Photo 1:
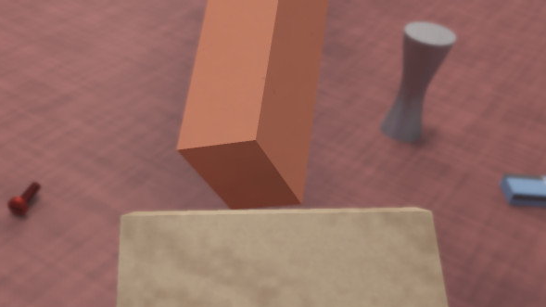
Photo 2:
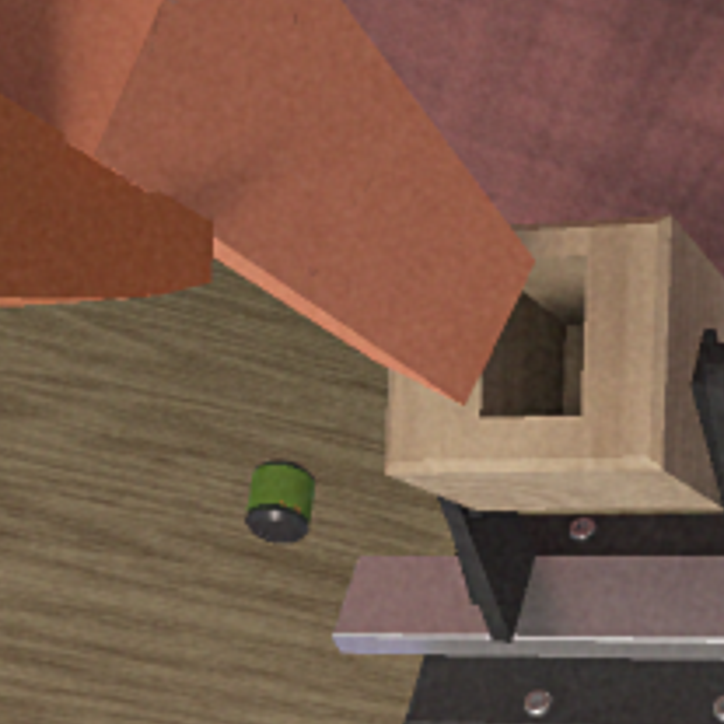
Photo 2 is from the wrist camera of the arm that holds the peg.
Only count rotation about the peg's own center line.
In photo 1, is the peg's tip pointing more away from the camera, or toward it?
Toward
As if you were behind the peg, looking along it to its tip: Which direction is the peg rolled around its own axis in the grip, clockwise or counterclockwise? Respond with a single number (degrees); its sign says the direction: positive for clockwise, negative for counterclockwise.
25.5
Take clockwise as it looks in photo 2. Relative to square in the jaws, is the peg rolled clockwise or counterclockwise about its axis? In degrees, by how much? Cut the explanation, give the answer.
25.5 degrees clockwise
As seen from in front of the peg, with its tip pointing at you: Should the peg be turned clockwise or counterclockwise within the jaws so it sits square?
Clockwise
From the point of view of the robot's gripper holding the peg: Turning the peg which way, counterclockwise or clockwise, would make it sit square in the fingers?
Counterclockwise
